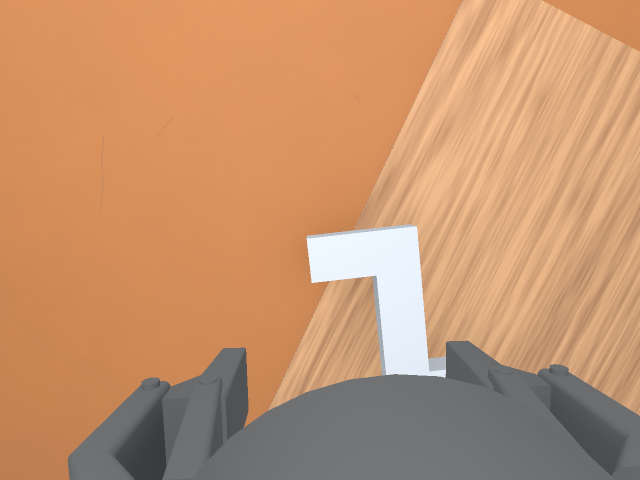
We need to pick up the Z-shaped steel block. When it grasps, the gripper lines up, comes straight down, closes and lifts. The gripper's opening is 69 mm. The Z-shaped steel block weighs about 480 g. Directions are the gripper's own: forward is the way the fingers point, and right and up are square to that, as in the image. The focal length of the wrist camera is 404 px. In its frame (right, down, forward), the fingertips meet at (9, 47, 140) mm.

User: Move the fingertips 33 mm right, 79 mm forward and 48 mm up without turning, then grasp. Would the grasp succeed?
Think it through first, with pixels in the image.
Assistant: Open fingertips: (329, 224) and (458, 220)
Their height above the table: 6 mm
Way in: a finger hits the Z-shaped steel block at (315, 247).
Answer: No

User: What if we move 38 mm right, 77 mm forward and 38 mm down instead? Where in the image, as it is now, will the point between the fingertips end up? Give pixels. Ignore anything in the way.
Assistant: (404, 378)

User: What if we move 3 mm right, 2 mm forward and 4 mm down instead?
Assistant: (354, 386)

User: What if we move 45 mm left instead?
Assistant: (217, 381)

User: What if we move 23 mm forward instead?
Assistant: (341, 352)

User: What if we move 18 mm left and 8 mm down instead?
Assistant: (296, 401)

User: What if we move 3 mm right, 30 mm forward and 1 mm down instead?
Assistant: (348, 346)

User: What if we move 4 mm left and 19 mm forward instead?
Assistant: (333, 356)
